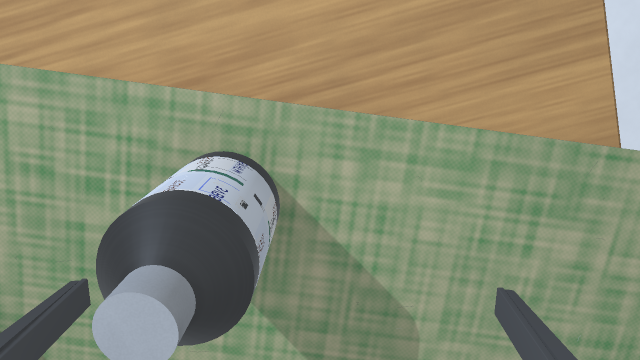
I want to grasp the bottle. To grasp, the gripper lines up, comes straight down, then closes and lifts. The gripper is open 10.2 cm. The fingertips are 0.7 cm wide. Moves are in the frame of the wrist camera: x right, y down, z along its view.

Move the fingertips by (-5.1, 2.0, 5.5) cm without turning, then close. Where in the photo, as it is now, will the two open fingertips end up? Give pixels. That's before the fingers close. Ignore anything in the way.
(22, 312) and (299, 318)

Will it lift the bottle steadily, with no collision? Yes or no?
Yes
